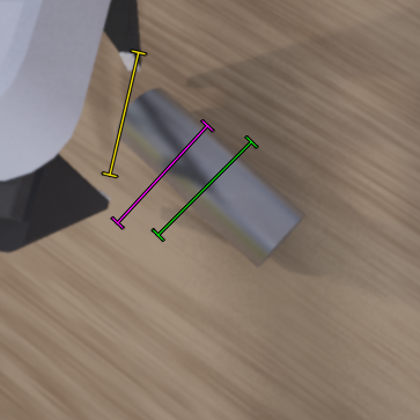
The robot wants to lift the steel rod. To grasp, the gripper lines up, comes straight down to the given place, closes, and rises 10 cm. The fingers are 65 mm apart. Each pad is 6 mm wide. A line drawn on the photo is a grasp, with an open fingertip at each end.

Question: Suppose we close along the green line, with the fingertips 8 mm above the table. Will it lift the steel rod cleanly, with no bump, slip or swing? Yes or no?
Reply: Yes
